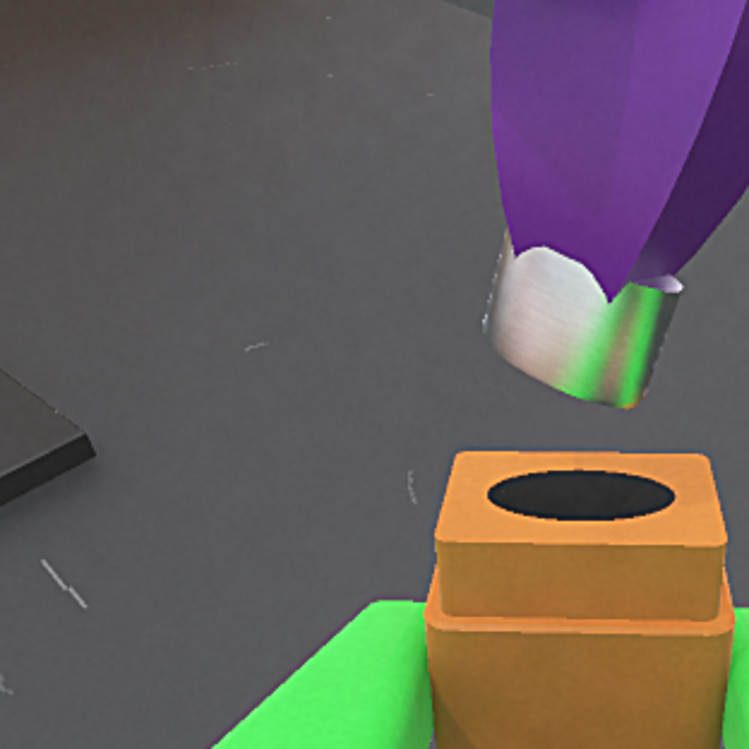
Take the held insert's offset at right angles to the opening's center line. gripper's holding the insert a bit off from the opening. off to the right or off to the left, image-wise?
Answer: to the left
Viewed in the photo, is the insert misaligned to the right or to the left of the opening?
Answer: Left
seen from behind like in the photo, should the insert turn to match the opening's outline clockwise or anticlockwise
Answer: anticlockwise
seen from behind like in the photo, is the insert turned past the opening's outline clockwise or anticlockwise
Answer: clockwise
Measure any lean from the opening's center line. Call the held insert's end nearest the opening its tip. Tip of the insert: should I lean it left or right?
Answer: Right.
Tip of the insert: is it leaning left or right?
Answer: Left.
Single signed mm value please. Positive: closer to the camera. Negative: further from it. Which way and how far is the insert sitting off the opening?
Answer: 2.3
